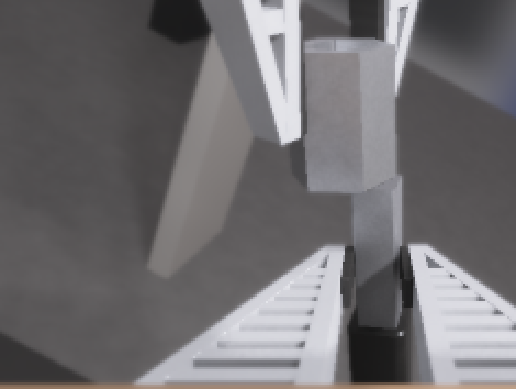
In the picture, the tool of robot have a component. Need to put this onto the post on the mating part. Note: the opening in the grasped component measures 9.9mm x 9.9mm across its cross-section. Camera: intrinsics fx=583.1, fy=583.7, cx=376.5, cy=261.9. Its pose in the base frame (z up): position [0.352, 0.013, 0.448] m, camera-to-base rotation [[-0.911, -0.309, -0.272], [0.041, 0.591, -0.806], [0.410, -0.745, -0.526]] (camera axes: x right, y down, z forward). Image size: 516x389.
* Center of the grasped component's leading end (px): (343, 176)
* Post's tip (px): (376, 181)
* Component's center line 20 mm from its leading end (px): (337, 64)
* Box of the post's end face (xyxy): [349, 173, 401, 190]
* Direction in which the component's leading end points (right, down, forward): [0.02, 0.88, 0.47]
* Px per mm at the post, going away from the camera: 1.7
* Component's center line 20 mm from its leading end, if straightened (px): (337, 64)
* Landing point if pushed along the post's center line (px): (345, 208)
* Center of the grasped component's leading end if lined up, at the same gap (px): (375, 151)
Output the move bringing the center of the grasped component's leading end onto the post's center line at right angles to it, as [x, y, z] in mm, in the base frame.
[-6.7, -14.1, 0.9]
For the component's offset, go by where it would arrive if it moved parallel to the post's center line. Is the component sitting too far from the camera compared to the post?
No
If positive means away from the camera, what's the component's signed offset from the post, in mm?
-14 mm
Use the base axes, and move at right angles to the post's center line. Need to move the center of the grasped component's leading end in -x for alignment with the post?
Yes
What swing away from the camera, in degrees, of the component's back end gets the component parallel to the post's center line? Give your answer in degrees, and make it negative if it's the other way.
0
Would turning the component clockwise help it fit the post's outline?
No.
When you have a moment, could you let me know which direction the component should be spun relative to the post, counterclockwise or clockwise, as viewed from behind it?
Counterclockwise
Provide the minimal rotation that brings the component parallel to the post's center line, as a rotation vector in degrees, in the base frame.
[0, 0, 0]
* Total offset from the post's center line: 16 mm
